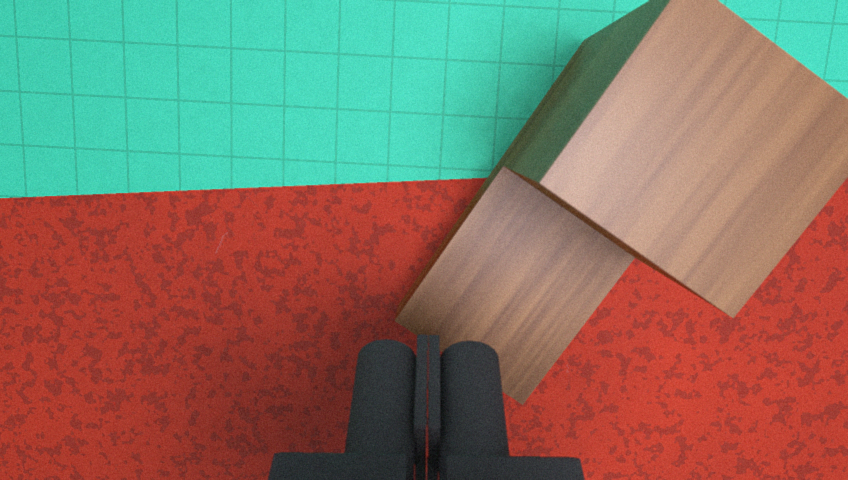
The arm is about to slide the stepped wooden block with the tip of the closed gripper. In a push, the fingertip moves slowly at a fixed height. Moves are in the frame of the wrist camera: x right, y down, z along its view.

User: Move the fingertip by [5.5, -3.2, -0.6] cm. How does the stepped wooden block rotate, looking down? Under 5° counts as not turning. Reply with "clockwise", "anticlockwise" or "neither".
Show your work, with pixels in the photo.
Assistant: The push goes from [428, 362] to [684, 220].
In the photo, it goes mostly right.
The center of mass is at [609, 183]. Projected to the push's height, it's at [635, 191].
The push's line passes below the center of mass.
Pushing right, below the center of mass, turns it counterclockwise.
Answer: anticlockwise

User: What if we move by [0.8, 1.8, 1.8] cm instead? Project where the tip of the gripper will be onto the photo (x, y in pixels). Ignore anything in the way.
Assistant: [457, 418]
